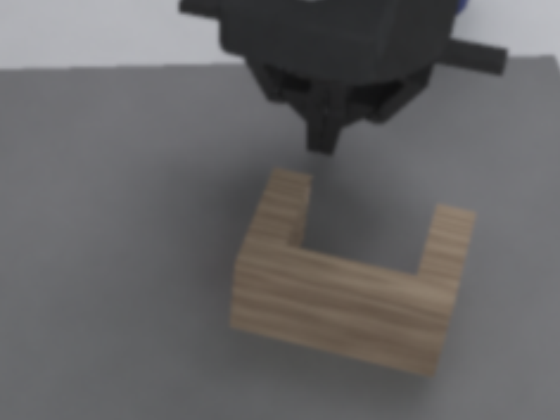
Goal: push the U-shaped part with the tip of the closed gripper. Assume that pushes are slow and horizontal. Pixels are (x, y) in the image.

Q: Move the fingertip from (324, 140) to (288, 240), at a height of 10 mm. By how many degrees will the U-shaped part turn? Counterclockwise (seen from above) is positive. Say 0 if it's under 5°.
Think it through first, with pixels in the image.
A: In the image, it goes mostly down.
The center of mass is at (348, 281). Projected to the push's height, it's at (346, 293).
The push's line passes left of the center of mass.
Pushing down, left of the center of mass, turns it counterclockwise.
Answer: 20
